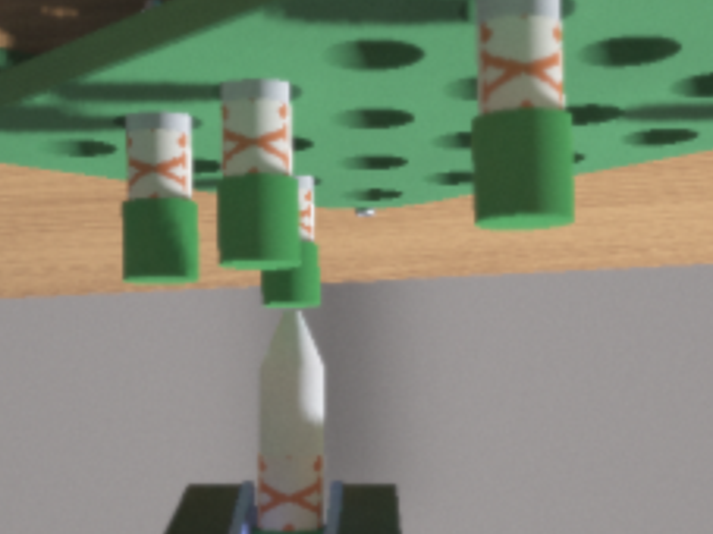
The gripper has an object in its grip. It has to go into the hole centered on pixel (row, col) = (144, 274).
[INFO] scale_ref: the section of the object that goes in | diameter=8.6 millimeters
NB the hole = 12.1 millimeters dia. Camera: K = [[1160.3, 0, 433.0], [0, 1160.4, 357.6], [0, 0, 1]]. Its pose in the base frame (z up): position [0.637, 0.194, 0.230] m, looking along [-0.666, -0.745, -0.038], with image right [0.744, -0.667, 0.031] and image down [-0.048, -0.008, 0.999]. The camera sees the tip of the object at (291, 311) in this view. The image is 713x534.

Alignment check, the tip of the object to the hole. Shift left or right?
left
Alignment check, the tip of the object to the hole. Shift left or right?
left
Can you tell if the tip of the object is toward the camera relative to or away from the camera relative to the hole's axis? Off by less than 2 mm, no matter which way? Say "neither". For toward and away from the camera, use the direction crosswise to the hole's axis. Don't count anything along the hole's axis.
toward
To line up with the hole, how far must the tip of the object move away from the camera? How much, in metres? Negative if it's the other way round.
0.0218
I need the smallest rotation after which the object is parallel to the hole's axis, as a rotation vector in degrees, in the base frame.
[1, 1, 0]
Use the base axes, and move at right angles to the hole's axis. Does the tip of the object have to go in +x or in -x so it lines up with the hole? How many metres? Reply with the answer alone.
0.0177 m -x
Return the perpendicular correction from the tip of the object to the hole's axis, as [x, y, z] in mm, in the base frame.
[-17.7, -12.9, 0.0]
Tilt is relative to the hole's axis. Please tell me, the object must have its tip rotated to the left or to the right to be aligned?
To the left.
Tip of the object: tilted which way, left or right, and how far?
2° to the right
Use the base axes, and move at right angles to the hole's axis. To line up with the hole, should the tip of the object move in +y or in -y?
-y
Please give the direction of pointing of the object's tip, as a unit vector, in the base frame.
[0.02, -0.02, -1.00]
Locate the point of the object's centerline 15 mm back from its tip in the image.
(291, 425)
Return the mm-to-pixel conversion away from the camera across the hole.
1.5
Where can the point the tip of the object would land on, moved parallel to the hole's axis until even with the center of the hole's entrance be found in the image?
(286, 107)
